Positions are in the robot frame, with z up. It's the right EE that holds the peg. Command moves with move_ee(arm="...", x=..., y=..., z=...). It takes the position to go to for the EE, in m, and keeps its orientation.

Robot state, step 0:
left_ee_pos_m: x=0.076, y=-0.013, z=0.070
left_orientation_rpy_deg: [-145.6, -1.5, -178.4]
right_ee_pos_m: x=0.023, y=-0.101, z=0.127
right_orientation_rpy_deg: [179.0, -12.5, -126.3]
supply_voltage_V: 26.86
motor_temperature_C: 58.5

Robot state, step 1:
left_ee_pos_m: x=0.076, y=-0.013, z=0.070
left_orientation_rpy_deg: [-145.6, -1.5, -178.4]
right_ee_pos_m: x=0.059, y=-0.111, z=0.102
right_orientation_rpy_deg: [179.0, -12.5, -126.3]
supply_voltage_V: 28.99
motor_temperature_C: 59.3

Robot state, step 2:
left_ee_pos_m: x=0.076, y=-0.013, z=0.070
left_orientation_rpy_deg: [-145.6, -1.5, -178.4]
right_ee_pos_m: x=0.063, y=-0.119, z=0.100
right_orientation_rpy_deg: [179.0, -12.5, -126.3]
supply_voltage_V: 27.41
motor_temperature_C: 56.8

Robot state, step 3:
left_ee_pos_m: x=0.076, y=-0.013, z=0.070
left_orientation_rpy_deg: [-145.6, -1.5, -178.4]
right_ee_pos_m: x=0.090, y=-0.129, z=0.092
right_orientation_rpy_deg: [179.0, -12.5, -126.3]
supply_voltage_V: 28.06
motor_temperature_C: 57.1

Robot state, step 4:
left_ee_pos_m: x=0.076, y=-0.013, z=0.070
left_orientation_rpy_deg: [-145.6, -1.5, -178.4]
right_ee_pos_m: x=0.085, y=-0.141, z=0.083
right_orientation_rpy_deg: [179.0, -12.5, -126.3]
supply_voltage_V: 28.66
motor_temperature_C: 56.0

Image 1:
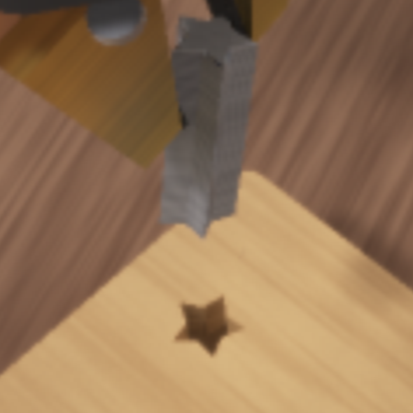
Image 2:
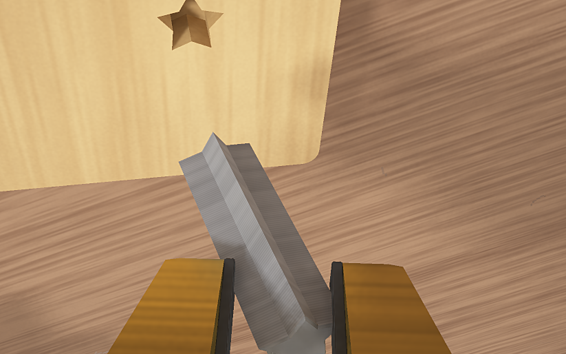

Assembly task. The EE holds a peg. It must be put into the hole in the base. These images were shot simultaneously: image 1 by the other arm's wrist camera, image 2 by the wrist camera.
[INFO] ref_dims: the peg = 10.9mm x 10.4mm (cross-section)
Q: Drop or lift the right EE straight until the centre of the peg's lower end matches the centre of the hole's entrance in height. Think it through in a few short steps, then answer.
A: Now at x=0.085, y=-0.141, z=0.083
Move by x=0.000, y=0.000, z=-0.035
x: 0.085 + 0.000 = 0.085
y: -0.141 + 0.000 = -0.141
z: 0.083 - 0.035 = 0.048
Final answer: move_ee(arm="right", x=0.085, y=-0.141, z=0.048)
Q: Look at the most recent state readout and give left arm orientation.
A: [-145.6, -1.5, -178.4]
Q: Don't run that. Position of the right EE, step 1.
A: x=0.059, y=-0.111, z=0.102
